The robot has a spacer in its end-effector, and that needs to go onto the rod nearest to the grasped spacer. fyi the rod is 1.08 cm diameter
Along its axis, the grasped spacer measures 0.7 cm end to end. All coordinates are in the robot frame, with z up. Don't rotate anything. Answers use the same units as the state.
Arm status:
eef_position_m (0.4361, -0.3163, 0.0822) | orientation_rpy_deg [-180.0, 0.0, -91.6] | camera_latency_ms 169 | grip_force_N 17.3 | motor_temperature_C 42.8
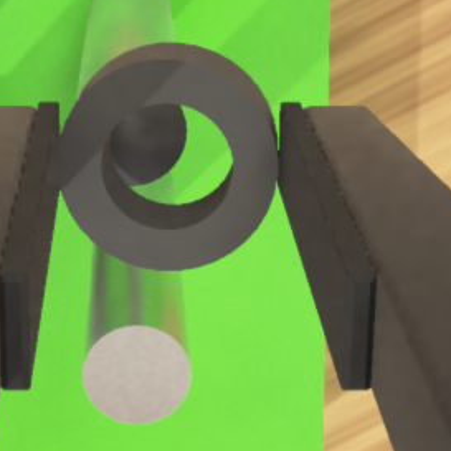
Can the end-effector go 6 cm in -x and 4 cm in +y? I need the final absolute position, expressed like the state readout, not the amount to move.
(0.3761, -0.2763, 0.0822)

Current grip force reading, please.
17.3 N
